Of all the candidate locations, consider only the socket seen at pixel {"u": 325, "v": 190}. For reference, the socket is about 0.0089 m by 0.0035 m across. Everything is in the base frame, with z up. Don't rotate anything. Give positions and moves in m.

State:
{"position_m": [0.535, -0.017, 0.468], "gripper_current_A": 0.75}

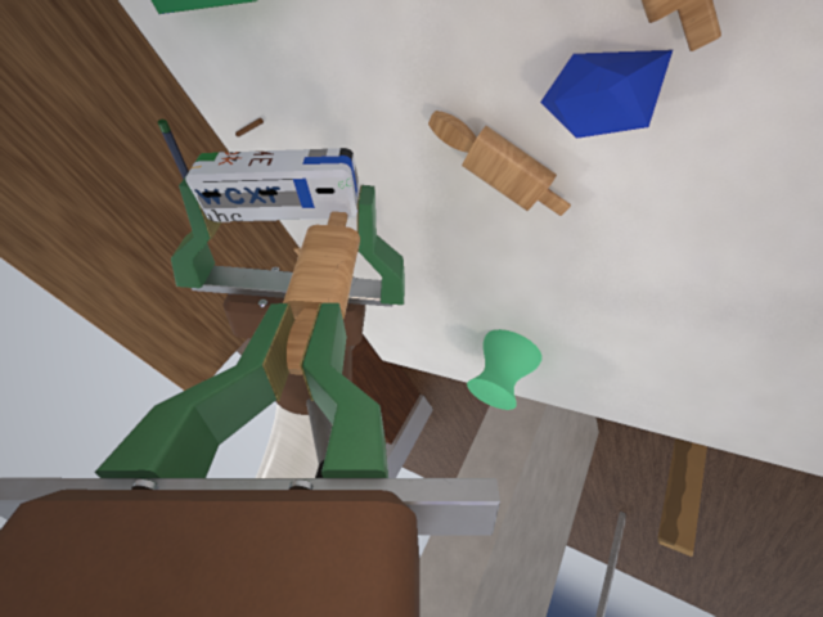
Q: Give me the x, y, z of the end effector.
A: [0.535, -0.017, 0.468]
